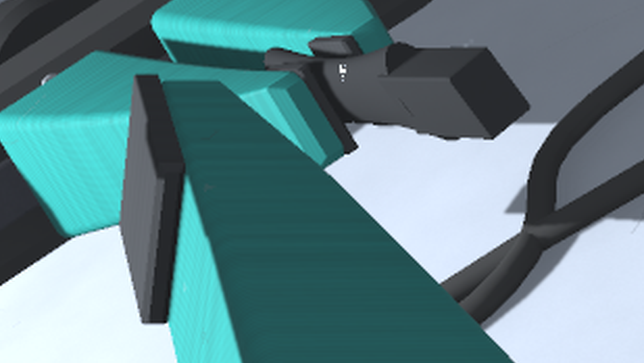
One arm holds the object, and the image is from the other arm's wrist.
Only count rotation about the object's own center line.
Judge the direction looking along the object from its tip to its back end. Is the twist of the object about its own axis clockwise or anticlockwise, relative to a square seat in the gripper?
anticlockwise

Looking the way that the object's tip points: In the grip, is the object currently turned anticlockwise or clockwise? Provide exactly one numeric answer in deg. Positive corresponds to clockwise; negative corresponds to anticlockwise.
6

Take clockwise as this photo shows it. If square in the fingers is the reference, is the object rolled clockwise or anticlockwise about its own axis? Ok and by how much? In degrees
anticlockwise, 6 degrees
